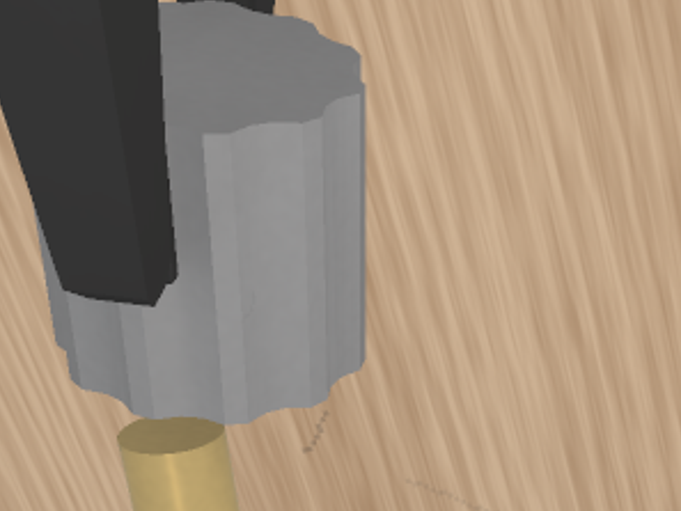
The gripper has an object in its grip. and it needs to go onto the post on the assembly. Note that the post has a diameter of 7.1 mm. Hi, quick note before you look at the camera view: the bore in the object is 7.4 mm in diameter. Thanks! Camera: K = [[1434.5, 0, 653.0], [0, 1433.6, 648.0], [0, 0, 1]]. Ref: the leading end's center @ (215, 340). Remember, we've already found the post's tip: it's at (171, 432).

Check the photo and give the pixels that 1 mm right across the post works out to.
15.4
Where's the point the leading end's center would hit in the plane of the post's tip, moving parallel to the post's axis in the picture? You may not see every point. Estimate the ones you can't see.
(232, 436)
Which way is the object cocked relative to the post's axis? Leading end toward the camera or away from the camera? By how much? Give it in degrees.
Away, 11°
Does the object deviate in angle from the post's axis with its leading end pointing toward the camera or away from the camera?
Away
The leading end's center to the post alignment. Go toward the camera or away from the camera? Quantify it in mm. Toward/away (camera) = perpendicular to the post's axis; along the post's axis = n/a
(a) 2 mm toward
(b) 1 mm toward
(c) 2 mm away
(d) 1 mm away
c
